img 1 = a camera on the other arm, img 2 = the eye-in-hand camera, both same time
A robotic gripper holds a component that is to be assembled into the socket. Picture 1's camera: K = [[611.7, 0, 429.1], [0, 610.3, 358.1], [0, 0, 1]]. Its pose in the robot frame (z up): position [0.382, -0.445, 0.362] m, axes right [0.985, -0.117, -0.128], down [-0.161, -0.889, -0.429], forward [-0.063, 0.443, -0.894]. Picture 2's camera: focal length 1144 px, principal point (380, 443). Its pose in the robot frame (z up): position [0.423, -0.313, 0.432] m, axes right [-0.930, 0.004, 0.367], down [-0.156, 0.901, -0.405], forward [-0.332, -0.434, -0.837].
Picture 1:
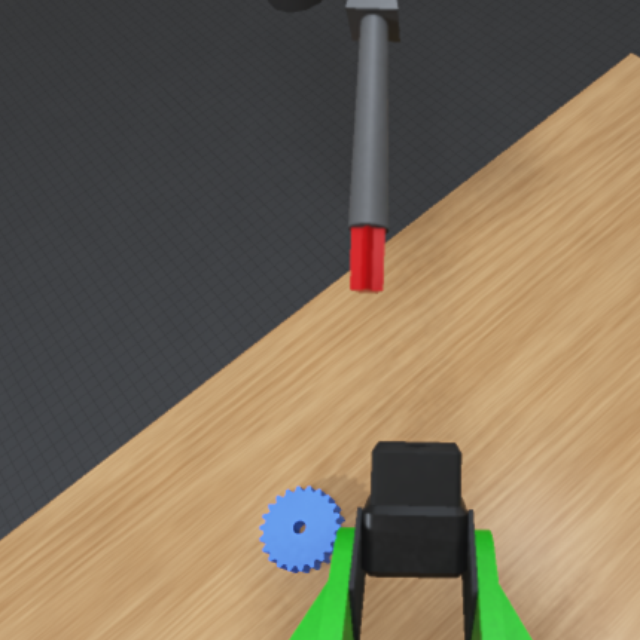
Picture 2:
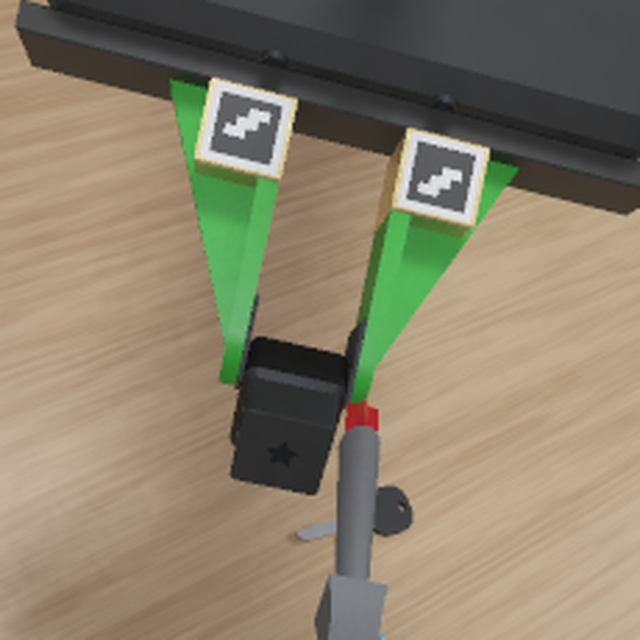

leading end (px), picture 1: (367, 291)
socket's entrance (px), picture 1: (416, 445)
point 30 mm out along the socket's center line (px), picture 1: (420, 300)
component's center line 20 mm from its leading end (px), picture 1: (370, 161)
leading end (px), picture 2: (361, 409)
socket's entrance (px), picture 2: (281, 454)
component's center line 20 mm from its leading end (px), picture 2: (356, 494)
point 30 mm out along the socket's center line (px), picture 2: (266, 565)
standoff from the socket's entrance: 0.0269 m
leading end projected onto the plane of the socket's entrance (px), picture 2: (366, 317)
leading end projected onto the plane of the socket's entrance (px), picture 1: (362, 470)
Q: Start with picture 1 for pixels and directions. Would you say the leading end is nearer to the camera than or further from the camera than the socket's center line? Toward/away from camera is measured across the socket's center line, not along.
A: nearer
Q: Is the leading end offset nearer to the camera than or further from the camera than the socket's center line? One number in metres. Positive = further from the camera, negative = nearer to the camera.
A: -0.0337
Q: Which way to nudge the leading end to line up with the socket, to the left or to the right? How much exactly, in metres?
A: 0.0093 m right
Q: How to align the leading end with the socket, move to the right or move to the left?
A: right
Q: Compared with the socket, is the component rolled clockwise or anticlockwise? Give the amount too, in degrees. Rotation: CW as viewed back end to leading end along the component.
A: 0 degrees
